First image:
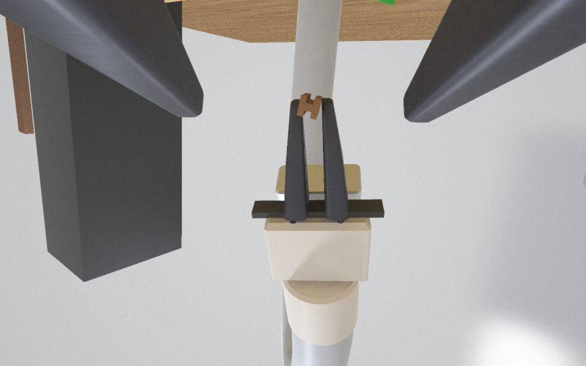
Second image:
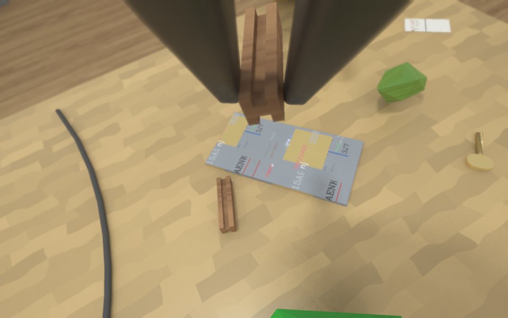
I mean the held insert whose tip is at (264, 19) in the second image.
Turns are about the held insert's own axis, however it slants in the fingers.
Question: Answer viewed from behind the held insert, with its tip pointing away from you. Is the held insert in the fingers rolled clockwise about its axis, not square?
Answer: No
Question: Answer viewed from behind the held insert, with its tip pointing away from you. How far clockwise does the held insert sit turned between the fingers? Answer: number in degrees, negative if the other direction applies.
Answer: -15
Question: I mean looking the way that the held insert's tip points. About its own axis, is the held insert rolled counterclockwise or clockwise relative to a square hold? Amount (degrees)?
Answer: Counterclockwise, 15 degrees
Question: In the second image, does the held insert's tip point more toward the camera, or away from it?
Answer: Away
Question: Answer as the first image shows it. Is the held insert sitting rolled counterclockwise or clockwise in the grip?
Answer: Clockwise
